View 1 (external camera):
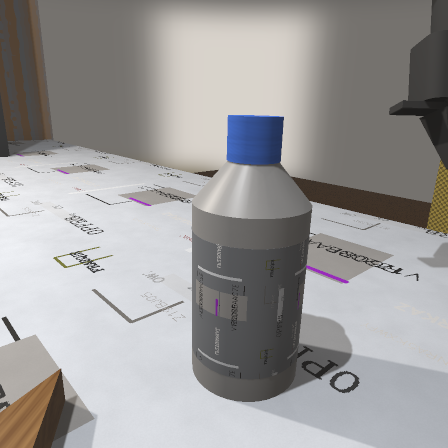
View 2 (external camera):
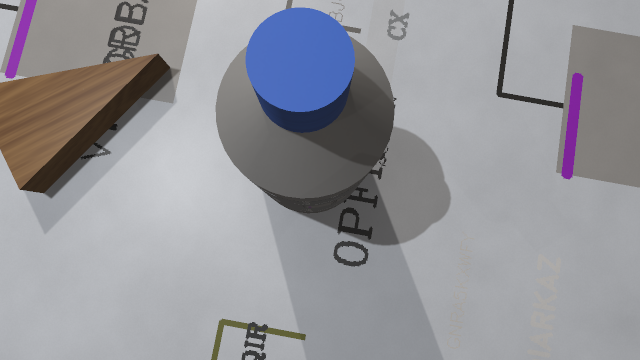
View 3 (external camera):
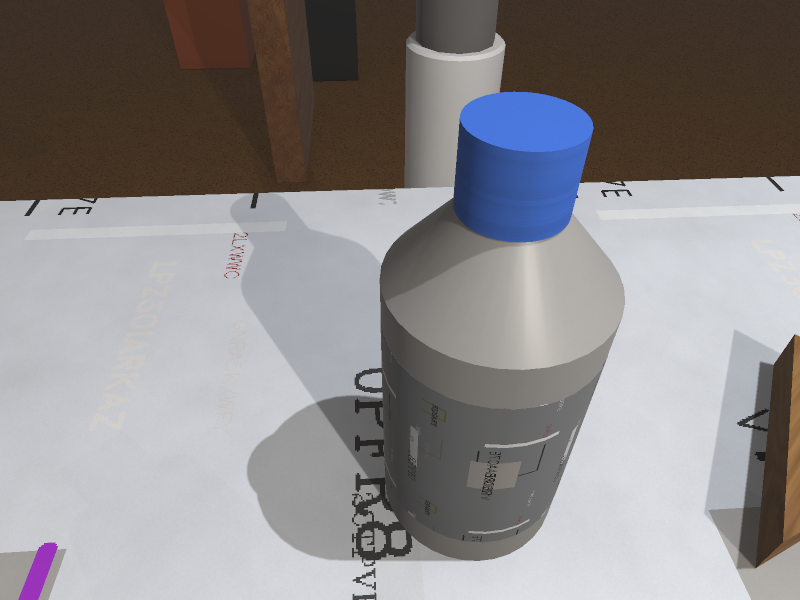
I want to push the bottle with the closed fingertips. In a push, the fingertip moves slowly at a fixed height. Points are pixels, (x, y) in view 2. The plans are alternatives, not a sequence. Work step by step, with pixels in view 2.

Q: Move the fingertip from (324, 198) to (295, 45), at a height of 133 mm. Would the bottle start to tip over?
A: Center of mass: (307, 136)
The push is 133 mm up, and the edge of the base is 32 mm past the center of mass.
Tipping takes table friction over about 0.2, and most tables have more.
Answer: Yes

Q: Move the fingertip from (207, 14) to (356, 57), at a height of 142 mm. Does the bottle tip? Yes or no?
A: Center of mass: (307, 136)
The push is 142 mm up, and the edge of the base is 32 mm past the center of mass.
Tipping takes table friction over about 0.2, and most tables have more.
Answer: Yes
